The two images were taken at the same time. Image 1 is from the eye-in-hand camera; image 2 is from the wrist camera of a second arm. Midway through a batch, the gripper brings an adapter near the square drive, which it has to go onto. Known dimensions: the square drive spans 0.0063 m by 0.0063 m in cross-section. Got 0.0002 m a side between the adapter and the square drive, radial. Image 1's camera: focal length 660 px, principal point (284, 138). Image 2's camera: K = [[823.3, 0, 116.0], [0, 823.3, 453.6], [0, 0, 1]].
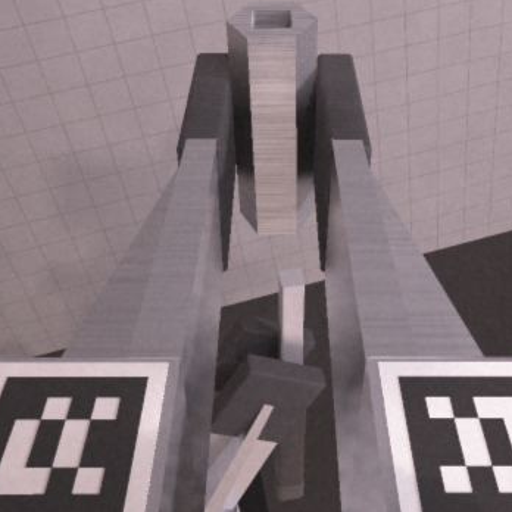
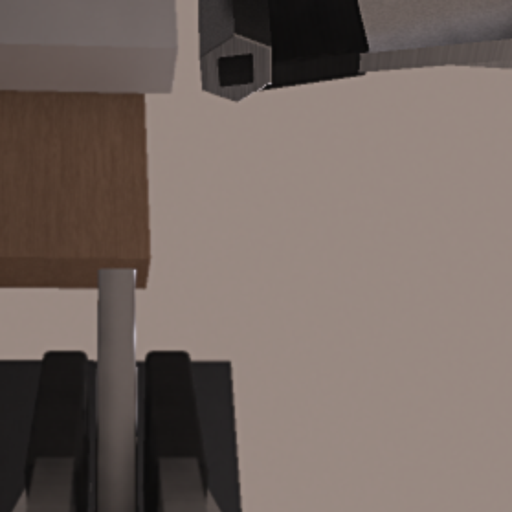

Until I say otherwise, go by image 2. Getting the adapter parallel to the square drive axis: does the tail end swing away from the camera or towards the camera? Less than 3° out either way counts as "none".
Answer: none
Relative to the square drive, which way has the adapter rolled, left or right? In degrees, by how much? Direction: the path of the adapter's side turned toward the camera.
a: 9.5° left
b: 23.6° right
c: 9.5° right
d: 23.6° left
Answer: a
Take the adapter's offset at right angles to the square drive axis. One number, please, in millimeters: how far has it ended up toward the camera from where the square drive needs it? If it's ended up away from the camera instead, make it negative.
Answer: +5.3 mm
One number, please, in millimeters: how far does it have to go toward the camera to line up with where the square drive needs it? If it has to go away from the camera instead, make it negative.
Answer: -5.3 mm
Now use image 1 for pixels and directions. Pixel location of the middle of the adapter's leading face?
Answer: (277, 212)
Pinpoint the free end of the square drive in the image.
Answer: (291, 278)
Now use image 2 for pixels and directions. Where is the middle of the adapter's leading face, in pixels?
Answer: (235, 70)
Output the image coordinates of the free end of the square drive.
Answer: (116, 281)
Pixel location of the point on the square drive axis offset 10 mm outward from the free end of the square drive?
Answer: (116, 237)
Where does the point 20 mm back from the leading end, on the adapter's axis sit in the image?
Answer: (232, 2)
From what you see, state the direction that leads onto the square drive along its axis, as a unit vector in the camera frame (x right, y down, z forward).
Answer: [0.00, 0.89, -0.46]
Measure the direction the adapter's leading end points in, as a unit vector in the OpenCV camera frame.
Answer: [-0.03, 0.90, -0.44]
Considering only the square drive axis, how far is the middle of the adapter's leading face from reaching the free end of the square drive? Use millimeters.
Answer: 45.0 mm
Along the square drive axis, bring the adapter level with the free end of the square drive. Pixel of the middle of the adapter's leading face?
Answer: (254, 251)
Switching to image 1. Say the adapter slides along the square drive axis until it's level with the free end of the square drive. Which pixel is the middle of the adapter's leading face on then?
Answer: (277, 349)
